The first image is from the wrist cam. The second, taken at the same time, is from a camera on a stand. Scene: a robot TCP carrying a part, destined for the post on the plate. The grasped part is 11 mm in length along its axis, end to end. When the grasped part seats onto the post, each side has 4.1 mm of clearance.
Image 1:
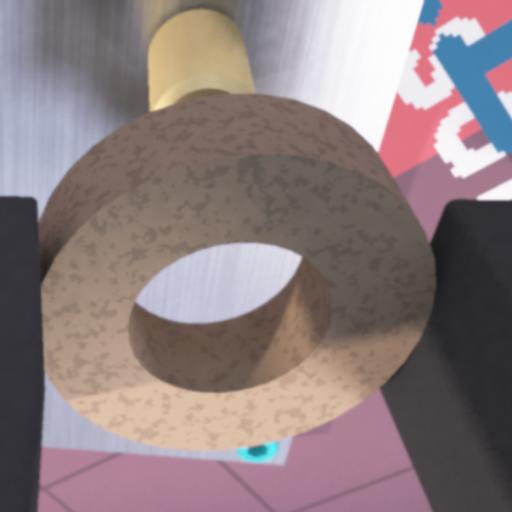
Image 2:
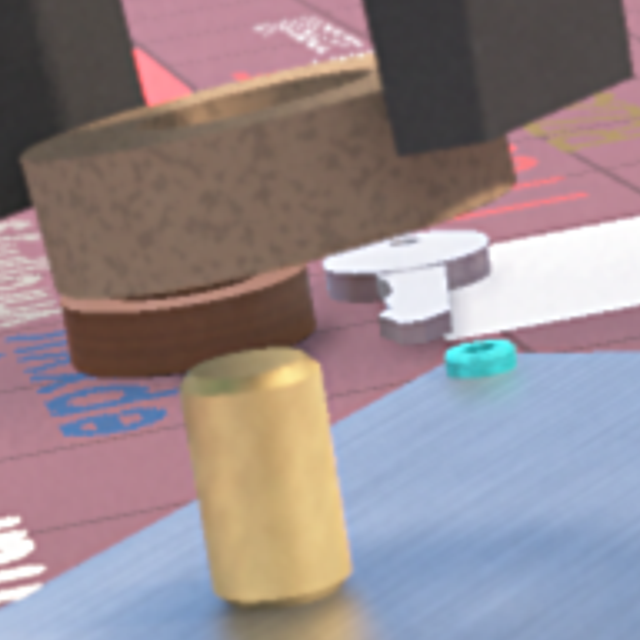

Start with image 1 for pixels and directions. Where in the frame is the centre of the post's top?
[205, 128]
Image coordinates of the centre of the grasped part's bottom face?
[209, 254]
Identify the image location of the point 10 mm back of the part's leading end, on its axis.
[226, 316]
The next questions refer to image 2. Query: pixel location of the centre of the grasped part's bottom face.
[286, 236]
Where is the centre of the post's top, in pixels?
[247, 363]
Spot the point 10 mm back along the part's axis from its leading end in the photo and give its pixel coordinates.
[256, 112]
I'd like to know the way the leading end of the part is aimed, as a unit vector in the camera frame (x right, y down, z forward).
[0.23, 0.94, 0.25]
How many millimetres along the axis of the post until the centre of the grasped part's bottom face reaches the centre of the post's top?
7.5 mm
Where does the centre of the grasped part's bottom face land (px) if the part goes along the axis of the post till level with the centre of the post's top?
[301, 328]
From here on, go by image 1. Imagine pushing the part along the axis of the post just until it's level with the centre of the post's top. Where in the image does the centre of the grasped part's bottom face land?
[205, 214]
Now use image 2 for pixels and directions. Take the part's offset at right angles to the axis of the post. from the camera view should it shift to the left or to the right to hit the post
to the left
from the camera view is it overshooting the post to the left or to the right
to the right
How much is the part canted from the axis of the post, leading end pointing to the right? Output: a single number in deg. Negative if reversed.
5
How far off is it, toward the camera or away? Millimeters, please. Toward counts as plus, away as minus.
-9.8 mm
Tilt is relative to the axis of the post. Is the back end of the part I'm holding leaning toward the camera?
No.
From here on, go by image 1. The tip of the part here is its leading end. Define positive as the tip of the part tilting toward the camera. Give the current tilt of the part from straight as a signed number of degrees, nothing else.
2
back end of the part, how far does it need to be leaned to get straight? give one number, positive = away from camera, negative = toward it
-2°
